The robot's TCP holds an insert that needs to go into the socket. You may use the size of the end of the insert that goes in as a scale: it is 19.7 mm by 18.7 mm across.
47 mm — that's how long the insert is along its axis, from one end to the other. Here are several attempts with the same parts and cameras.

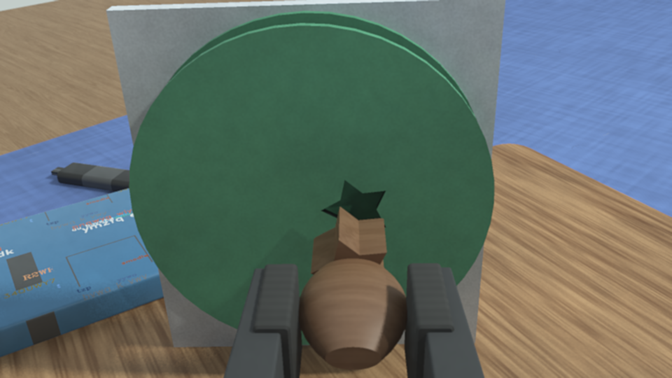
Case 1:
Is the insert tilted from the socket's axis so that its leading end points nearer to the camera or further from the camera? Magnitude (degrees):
0 degrees
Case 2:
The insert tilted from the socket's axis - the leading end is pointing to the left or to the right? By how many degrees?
0 degrees
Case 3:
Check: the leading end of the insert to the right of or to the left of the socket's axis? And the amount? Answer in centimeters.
0.14 cm left
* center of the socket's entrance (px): (356, 209)
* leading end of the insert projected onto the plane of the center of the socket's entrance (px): (351, 201)
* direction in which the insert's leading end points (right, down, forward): [0.02, -0.48, 0.88]
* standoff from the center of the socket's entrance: 1.95 cm

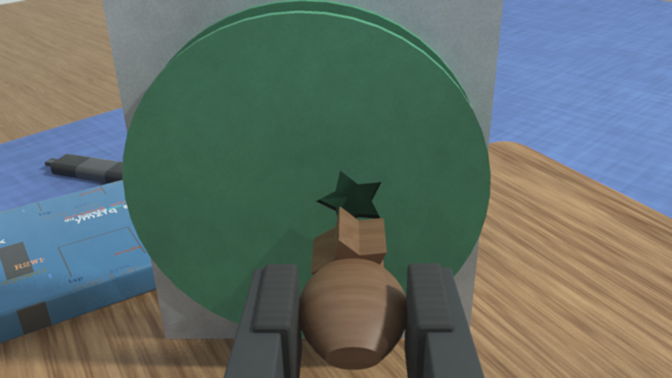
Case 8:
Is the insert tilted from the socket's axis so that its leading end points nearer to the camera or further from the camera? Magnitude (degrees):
0 degrees
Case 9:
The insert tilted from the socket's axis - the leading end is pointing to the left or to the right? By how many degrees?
0 degrees
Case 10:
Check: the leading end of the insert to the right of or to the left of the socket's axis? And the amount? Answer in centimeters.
0.00 cm
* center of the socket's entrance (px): (351, 201)
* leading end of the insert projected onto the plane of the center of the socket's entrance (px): (351, 201)
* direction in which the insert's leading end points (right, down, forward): [0.02, -0.48, 0.88]
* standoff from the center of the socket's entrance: 1.96 cm

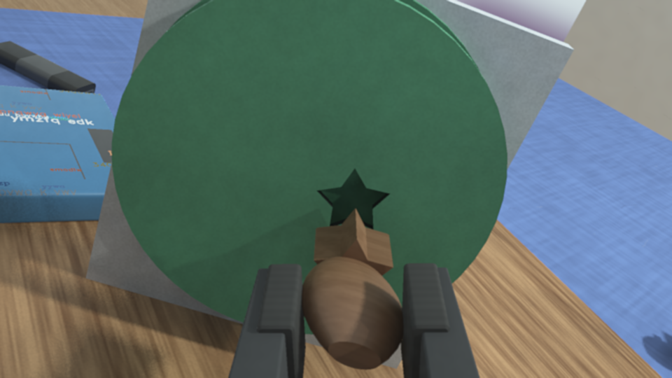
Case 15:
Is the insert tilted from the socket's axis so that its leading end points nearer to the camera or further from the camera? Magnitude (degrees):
2 degrees further
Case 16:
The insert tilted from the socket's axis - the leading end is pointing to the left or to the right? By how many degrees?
1 degree left
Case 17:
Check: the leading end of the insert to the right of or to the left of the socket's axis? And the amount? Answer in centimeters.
0.06 cm left
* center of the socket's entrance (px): (352, 202)
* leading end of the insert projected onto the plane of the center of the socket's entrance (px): (351, 221)
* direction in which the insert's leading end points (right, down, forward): [0.01, -0.44, 0.90]
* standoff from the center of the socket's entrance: 0.99 cm
